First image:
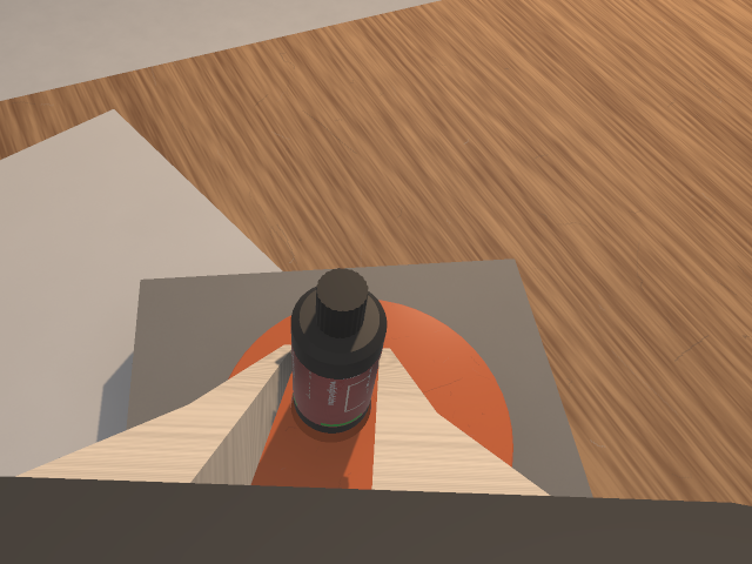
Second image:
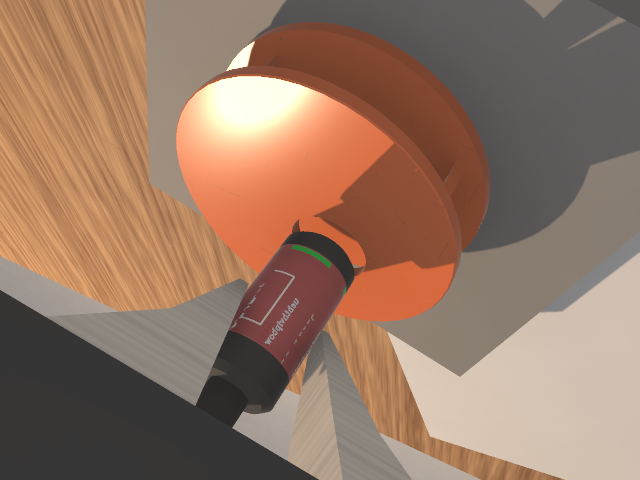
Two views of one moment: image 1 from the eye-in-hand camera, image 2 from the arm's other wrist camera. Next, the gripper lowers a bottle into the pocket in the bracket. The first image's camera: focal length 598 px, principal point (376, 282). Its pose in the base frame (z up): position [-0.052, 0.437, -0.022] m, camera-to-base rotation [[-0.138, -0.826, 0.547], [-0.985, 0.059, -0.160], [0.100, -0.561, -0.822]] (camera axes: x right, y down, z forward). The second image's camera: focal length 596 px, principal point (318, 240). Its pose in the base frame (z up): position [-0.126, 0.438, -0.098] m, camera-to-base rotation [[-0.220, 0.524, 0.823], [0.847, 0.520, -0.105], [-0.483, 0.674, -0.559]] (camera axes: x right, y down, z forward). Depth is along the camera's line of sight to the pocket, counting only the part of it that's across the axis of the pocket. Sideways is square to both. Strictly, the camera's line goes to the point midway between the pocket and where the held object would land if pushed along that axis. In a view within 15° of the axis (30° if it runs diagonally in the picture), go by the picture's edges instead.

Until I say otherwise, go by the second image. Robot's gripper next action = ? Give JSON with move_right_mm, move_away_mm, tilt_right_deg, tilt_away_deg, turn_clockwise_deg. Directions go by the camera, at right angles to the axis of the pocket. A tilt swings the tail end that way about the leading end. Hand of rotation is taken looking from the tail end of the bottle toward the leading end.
{"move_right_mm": 0.0, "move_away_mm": 0.0, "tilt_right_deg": 0, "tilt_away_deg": 0, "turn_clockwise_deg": 0}
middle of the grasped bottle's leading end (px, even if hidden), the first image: (331, 398)
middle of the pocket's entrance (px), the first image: (331, 403)
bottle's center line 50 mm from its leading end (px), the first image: (340, 313)
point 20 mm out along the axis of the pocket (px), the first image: (334, 375)
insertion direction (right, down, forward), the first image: [-0.10, 0.56, 0.82]
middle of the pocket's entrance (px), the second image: (328, 248)
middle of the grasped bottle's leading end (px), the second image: (322, 255)
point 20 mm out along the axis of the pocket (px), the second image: (294, 297)
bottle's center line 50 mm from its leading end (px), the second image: (225, 395)
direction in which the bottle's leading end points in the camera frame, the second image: [0.48, -0.67, 0.56]
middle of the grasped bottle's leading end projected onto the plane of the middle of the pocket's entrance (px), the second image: (328, 248)
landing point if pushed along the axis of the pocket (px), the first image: (331, 403)
